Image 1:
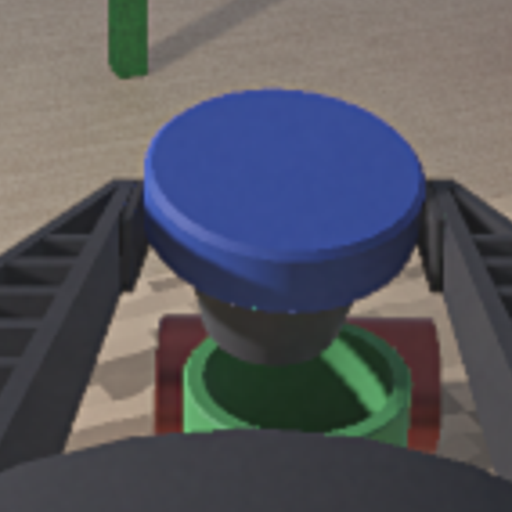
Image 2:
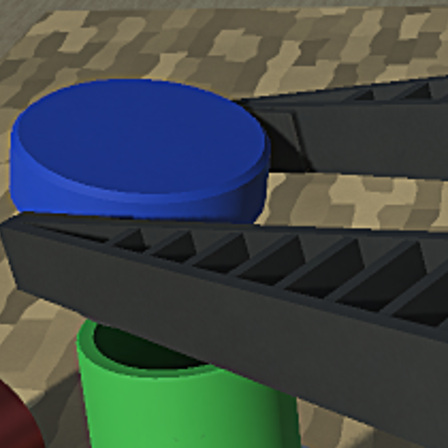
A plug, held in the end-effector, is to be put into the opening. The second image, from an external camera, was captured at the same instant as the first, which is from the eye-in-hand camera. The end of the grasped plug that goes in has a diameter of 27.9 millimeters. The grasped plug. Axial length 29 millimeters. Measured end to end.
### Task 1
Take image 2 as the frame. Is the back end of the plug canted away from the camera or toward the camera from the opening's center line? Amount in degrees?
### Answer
Toward, 7 degrees
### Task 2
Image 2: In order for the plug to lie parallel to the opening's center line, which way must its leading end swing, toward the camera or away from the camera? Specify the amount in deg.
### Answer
Toward, 7 degrees
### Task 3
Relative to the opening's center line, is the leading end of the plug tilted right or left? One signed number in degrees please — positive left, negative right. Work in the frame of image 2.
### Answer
10
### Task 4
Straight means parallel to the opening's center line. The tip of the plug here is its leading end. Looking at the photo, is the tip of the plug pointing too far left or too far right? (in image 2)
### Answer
It's pointing too far left.
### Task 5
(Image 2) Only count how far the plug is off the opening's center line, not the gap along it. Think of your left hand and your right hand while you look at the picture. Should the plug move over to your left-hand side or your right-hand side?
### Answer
It should move over to the right-hand side.
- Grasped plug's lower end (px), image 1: [272, 314]
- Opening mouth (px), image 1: [298, 374]
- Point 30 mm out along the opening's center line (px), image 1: [306, 193]
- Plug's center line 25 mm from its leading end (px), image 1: [284, 183]
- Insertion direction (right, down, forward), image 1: [-0.04, 0.92, 0.39]
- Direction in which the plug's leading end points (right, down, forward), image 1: [-0.08, 0.82, 0.56]
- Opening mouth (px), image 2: [182, 324]
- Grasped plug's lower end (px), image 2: [132, 291]
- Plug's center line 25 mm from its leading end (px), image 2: [141, 154]
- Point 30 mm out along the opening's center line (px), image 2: [161, 153]
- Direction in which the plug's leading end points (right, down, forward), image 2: [-0.13, 0.89, 0.44]
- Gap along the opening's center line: 6.4 mm
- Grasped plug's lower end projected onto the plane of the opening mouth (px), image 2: [137, 327]
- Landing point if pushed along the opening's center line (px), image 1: [270, 350]
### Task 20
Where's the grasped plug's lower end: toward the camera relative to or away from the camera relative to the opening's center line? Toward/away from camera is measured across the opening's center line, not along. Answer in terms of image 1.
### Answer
Away
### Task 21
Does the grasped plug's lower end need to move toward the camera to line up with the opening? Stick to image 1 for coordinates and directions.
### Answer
Yes
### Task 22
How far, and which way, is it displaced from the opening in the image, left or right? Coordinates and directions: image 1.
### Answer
4.3 mm left
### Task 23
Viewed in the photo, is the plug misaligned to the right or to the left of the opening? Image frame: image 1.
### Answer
Left
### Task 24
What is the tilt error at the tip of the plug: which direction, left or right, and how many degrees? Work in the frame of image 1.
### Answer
Left, 3°
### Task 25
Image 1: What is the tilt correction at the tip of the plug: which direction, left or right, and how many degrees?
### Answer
Right, 3°
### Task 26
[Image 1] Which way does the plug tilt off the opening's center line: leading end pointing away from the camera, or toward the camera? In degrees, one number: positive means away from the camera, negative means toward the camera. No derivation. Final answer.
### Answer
11
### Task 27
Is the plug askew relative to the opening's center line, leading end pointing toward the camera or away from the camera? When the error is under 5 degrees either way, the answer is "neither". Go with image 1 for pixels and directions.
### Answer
Away
